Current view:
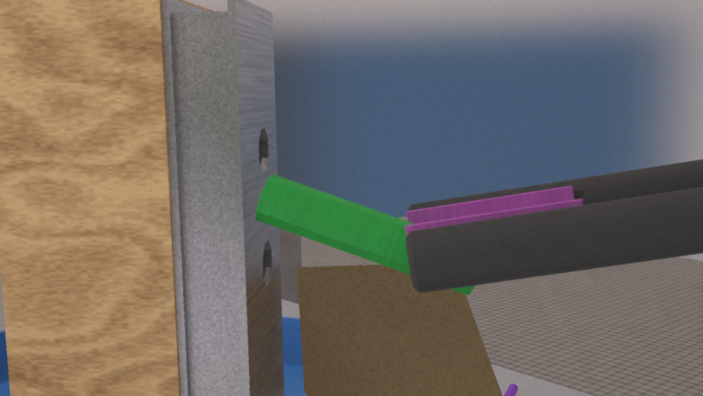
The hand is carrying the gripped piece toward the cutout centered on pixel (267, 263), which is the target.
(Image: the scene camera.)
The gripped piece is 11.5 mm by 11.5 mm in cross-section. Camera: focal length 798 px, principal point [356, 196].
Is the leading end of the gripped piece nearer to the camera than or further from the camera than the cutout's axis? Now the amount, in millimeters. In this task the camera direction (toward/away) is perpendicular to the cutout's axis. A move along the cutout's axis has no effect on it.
24.3 mm nearer
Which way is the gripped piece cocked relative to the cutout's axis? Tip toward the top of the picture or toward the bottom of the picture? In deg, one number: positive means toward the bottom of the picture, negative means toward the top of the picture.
-19
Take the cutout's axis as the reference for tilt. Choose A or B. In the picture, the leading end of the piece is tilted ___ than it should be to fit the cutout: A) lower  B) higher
B
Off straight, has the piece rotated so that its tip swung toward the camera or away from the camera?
Toward the camera
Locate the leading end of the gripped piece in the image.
[264, 196]
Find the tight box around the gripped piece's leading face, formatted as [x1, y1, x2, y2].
[255, 174, 272, 219]
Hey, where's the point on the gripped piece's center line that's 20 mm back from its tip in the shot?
[337, 222]
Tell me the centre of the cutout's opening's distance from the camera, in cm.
22.9 cm
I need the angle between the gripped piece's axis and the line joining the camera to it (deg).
81
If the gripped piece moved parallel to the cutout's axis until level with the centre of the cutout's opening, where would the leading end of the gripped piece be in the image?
[247, 196]
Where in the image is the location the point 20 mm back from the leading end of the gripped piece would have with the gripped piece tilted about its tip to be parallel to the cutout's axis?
[342, 196]
